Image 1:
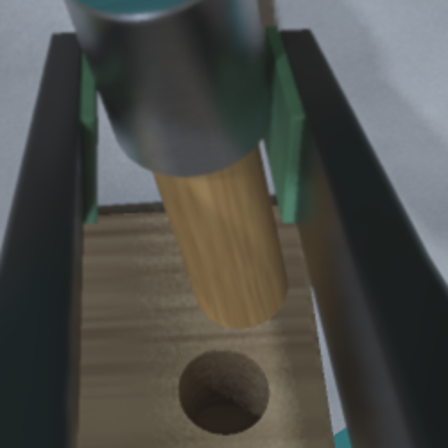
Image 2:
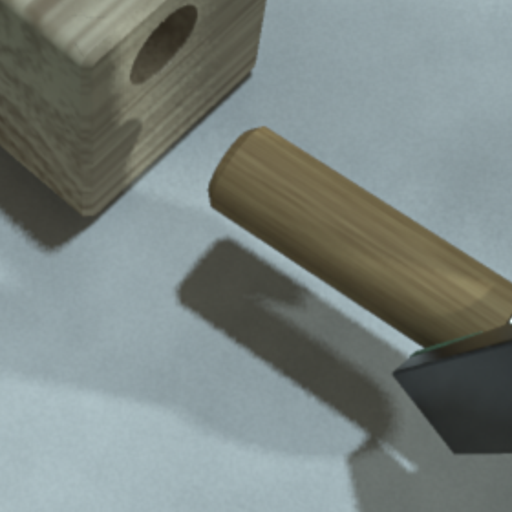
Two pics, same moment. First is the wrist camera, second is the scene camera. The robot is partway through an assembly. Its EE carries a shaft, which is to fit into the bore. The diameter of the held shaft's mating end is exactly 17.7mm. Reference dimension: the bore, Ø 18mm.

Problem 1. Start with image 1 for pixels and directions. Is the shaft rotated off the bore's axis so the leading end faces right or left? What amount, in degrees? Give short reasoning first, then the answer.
Leading end at (242, 290)
50 mm back along its center line: (199, 135)
If it were straight, that would be at (234, 130)
The difference has a component of 35.6 px left
At about 6.47 px/mm, that's 35.6 / 6.47 = 5.5 mm
Its back end leans asin(5.5 / 50) = 6° that way, so its leading end points right
=> right, 6 degrees

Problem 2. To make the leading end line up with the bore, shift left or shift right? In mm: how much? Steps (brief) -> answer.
Leading end at (242, 290), bore at (223, 390)
Gap along the axis ≈ 21.6 mm
Pushed straight in, it lands at (244, 342)
Its miss has a component of 24.2 px right
Scale that way ≈ 5.0 px/mm
Offset = 24.2 / 5.0 = 4.8 mm
=> left, 4.8 mm

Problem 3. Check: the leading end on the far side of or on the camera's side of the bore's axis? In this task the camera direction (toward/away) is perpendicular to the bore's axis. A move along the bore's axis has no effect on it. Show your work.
Image 1: leading end at (242, 290), bore at (223, 390)
Image 2: leading end at (230, 161), bore at (164, 45)
Let g be the gap along the axis, d the offset away from image 1's camera, and s the offset to the right in image 1
s ≈ 4.8 mm
In image 1 it looks 18.0 mm out along the axis: 0.41 g + 0.91 d - 0.02 s = 18.0
In image 2 it looks 22.5 mm out along the axis: 0.94 g + 0.3 d - 0.16 s = 22.5
Solving: g = 21.5 mm, d = 10.2 mm
=> far side

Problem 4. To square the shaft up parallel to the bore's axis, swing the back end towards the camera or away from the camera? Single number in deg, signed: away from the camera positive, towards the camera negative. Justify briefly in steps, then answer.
If it were straight, the shaft would be seen about 29° from end-on
It's seen about 29° from end-on
Its back end leans 29 - 29 = 0°
=> 0

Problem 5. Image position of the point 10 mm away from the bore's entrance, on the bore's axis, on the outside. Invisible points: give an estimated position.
(221, 368)

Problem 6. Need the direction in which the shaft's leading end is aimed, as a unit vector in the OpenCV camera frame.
[0.26, 0.65, 0.72]

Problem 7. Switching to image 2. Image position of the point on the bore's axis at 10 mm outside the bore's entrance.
(205, 78)

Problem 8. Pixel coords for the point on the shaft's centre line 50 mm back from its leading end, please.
(468, 316)

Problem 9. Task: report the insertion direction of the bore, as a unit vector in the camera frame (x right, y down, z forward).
[-0.71, -0.62, 0.34]

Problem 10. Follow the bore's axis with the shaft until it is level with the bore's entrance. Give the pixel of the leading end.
(143, 91)
